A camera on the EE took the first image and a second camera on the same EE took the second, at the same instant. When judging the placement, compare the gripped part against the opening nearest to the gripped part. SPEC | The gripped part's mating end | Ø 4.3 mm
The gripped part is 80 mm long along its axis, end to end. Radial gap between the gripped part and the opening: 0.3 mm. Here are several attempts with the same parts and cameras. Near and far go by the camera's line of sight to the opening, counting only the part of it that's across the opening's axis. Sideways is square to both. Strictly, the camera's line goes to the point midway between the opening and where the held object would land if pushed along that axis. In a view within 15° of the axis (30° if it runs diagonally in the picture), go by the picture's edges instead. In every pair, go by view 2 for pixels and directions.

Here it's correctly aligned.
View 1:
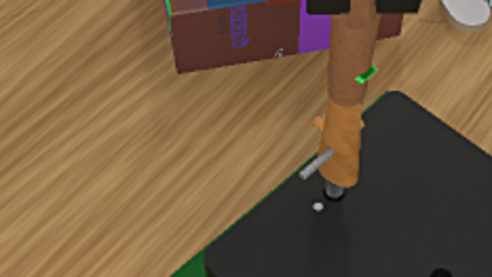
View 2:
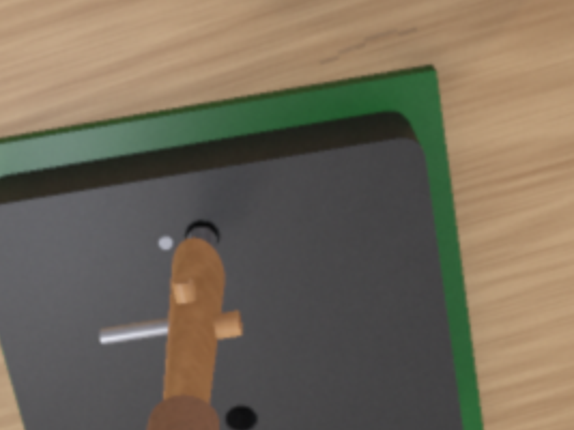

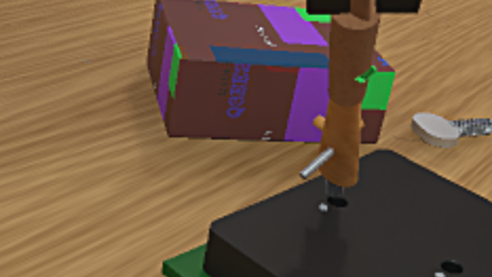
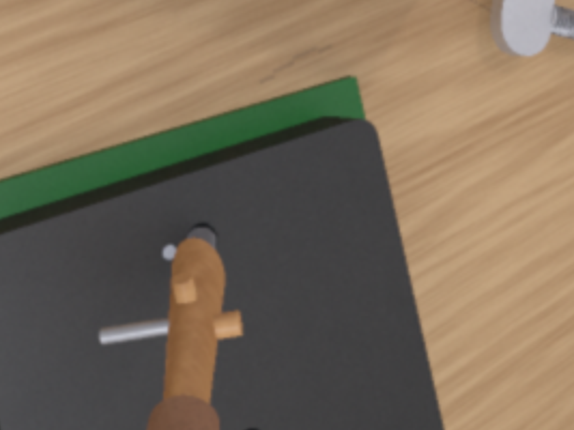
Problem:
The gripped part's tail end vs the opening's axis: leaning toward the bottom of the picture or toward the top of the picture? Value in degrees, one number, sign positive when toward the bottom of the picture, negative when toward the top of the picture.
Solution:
27

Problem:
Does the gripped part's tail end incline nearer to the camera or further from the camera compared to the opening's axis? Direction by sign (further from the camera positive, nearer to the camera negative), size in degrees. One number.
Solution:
-14
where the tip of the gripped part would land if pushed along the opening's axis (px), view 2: x=194, y=236
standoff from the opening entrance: 3.0 mm

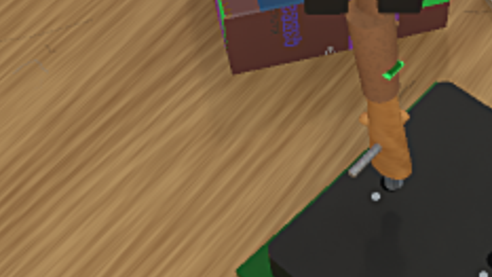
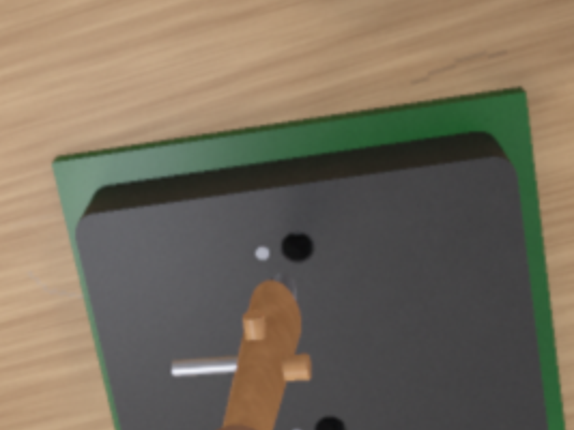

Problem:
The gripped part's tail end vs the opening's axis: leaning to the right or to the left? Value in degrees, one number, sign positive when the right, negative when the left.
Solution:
-6

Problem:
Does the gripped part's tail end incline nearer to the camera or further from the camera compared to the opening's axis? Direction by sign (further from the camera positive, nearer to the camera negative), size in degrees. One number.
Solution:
-3
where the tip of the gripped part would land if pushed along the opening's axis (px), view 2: x=283, y=265
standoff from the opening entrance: 6.3 mm
